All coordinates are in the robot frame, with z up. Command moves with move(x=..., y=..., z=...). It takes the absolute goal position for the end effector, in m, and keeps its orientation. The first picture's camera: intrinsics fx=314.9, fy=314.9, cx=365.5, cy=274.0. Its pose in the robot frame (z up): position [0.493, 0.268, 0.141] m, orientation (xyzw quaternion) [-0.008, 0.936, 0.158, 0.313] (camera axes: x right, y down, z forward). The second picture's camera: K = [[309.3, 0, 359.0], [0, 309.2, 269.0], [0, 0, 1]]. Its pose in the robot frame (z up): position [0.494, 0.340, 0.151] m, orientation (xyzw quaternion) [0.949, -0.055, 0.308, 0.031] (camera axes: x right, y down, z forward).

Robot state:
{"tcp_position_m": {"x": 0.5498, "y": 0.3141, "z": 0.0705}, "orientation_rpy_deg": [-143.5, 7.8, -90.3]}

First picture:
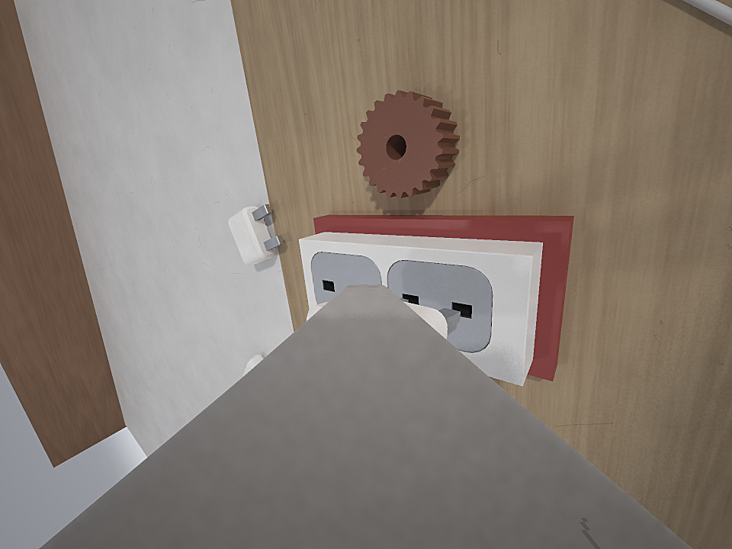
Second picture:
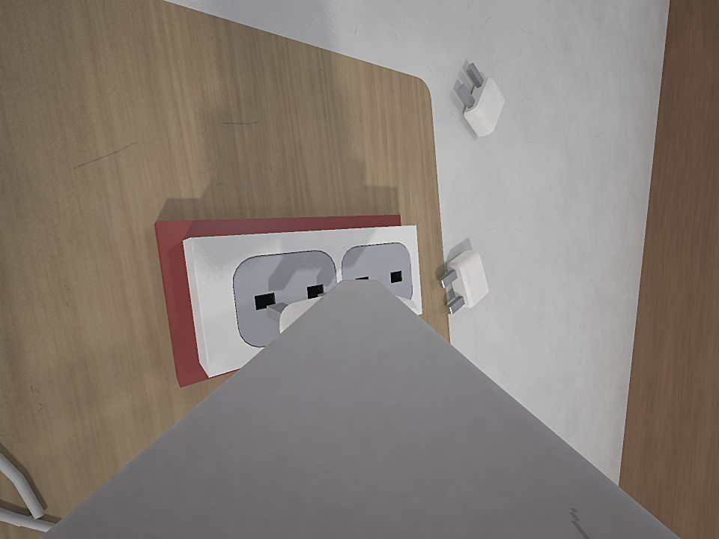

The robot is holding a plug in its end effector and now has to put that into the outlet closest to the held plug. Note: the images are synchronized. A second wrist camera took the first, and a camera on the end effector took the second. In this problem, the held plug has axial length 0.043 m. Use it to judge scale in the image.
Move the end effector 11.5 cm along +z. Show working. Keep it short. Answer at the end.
Now at {"x": 0.5498, "y": 0.3141, "z": 0.0705}
Move by {"x": 0.0000, "y": 0.0000, "z": 0.1150}
x: 0.5498 + 0.0000 = 0.5498
y: 0.3141 + 0.0000 = 0.3141
z: 0.0705 + 0.1150 = 0.1855
=> move(x=0.5498, y=0.3141, z=0.1855)

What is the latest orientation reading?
[-143.5, 7.8, -90.3]

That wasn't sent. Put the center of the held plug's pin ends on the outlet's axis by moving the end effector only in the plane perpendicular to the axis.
move(x=0.5498, y=0.3159, z=0.0705)
